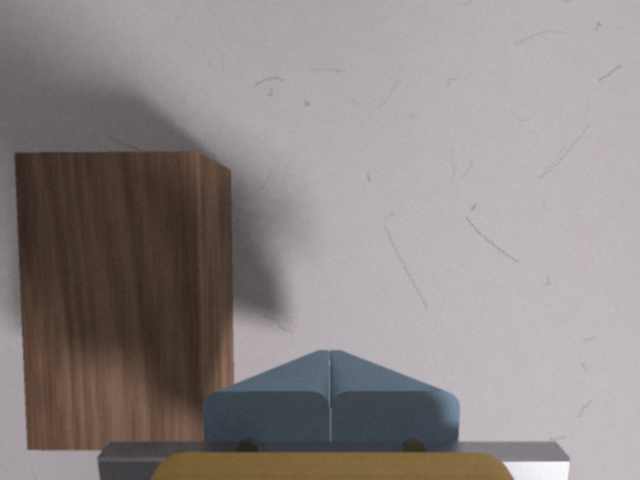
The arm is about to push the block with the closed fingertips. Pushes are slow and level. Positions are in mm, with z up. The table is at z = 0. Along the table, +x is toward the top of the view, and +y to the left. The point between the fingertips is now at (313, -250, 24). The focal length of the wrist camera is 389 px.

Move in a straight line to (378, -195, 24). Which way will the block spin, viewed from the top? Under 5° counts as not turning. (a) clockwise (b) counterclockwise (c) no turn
b

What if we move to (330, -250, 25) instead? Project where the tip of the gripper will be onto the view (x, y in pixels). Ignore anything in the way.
(329, 324)

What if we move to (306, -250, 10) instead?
(329, 375)
